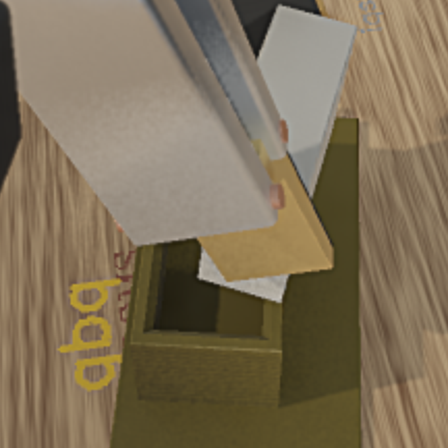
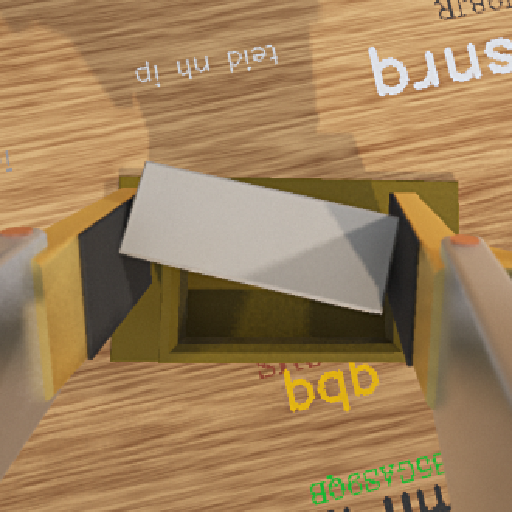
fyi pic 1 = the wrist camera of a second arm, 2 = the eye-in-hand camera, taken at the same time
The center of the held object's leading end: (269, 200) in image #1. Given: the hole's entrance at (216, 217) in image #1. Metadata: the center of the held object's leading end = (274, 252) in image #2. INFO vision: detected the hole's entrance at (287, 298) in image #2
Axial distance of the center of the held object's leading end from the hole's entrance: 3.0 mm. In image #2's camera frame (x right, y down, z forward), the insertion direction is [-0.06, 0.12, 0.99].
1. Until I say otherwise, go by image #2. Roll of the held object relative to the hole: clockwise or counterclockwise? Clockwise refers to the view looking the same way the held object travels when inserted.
clockwise
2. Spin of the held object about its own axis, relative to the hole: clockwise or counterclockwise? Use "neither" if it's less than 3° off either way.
clockwise
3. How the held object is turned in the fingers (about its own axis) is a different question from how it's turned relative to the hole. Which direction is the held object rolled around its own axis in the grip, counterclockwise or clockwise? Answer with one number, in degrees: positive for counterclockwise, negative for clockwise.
-12
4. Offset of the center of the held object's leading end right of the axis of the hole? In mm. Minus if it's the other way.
-3.6
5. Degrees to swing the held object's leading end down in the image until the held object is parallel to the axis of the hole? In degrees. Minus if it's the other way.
-6
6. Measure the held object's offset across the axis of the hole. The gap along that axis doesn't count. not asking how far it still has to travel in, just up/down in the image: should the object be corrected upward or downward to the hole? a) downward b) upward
a
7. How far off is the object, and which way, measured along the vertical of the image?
12.7 mm toward the top
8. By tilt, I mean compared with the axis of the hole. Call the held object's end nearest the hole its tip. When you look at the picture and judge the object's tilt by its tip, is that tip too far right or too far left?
The tip is too far right.
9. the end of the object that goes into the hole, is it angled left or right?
right
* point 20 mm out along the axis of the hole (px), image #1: (216, 171)
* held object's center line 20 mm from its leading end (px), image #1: (279, 150)
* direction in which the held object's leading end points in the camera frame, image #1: [-0.11, 0.68, 0.72]
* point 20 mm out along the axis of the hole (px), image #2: (287, 305)
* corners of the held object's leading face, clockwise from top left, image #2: (190, 198), (377, 241), (363, 309), (171, 264)
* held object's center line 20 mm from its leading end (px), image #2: (268, 245)
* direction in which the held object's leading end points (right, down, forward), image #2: [0.00, 0.22, 0.98]
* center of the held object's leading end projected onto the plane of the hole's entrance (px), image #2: (274, 252)
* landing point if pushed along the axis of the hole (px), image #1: (268, 207)
